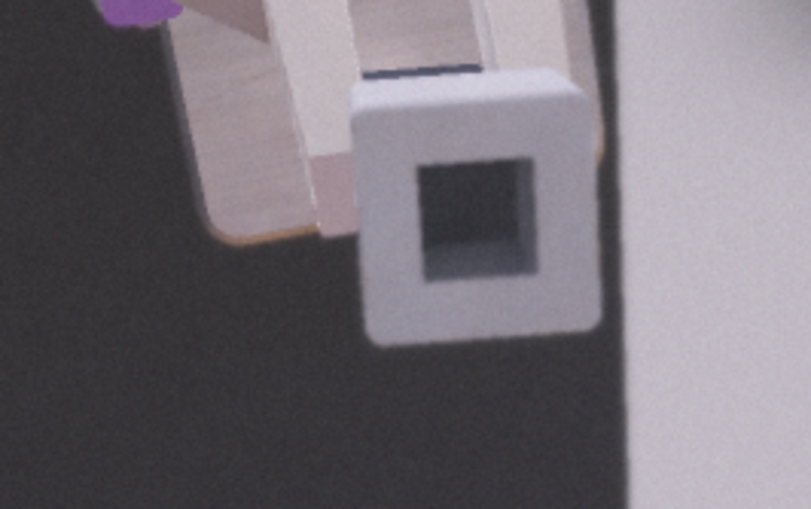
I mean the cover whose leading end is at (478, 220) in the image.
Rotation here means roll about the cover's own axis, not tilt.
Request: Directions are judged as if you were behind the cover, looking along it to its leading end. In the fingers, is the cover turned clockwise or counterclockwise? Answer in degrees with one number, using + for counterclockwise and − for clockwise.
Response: 5
